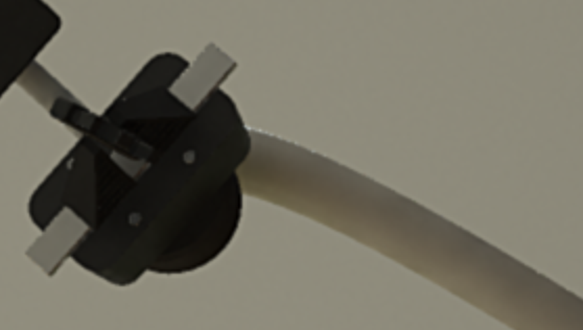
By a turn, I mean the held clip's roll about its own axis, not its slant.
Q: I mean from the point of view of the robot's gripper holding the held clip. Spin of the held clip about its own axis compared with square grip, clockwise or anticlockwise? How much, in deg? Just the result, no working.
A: 12° clockwise
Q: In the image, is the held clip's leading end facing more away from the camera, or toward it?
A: Toward
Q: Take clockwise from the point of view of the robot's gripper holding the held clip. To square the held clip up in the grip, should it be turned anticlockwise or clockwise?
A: Anticlockwise
